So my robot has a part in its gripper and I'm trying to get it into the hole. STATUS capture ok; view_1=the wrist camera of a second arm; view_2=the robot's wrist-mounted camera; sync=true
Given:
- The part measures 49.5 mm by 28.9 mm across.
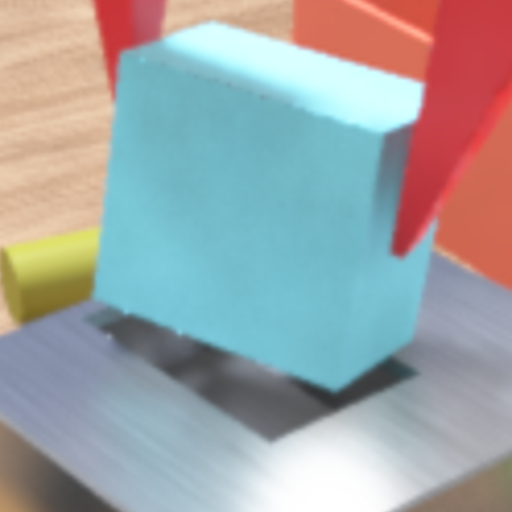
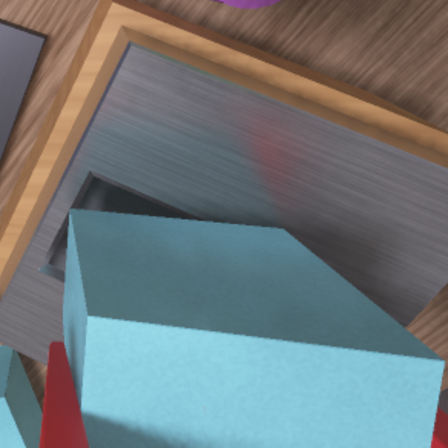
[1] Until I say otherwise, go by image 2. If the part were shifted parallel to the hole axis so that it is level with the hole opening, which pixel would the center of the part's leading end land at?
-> [164, 262]
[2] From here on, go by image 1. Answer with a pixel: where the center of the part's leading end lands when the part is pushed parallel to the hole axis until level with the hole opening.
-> [252, 341]
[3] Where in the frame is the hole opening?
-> [245, 344]
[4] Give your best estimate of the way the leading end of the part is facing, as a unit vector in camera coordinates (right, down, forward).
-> [-0.11, 0.86, 0.50]
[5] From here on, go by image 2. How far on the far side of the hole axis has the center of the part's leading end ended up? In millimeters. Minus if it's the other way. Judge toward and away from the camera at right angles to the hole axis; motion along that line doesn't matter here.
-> -1
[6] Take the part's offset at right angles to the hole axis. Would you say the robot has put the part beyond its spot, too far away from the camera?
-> No
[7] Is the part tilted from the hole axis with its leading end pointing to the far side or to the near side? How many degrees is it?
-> far side, 8°
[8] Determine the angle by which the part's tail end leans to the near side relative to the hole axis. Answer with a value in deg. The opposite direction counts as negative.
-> 8
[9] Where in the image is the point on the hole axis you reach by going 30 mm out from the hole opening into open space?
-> [186, 365]
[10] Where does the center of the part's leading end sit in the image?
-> [167, 273]
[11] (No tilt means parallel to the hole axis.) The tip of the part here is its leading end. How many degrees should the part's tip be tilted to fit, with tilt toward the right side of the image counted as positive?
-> 7°
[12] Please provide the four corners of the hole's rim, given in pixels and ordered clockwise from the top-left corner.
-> [94, 179], [292, 267], [227, 352], [47, 268]
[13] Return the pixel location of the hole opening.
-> [161, 267]
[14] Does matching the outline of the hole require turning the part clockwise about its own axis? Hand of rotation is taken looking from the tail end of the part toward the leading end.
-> yes
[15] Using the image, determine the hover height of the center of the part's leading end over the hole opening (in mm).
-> 4 mm
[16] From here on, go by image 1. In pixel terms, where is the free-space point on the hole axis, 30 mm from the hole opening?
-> [243, 192]
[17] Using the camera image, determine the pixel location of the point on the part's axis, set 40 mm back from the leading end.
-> [286, 102]
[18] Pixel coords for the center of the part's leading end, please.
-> [252, 320]
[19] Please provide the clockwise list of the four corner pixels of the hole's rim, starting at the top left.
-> [95, 318], [223, 267], [405, 372], [271, 434]
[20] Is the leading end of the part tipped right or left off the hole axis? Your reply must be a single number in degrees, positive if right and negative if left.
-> -9
